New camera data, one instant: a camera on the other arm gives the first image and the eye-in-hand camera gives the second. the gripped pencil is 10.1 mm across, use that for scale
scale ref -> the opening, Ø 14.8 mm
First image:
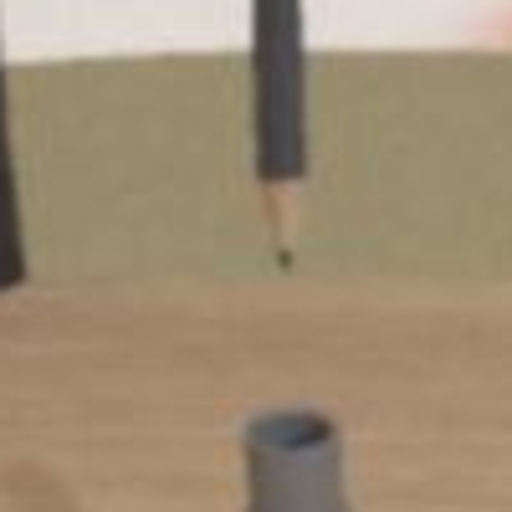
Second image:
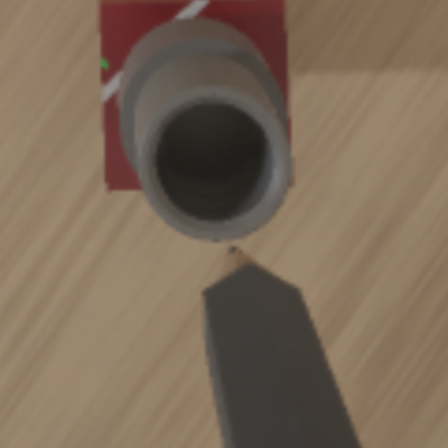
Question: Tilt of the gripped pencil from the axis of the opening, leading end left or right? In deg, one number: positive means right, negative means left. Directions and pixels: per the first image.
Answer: 0
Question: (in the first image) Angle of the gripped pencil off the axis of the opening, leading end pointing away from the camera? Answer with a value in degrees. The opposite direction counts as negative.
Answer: 0
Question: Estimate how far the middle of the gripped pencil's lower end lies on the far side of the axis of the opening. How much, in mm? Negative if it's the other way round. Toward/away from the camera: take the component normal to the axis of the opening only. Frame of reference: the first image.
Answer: -1
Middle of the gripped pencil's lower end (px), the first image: (285, 270)
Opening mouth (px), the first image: (291, 428)
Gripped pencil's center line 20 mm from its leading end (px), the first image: (281, 165)
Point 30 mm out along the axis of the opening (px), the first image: (284, 285)
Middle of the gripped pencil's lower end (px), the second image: (233, 251)
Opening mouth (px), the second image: (215, 164)
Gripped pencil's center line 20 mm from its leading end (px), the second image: (254, 325)
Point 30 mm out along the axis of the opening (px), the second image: (236, 241)
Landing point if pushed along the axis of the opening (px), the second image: (209, 164)
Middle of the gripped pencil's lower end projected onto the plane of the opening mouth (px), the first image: (293, 429)
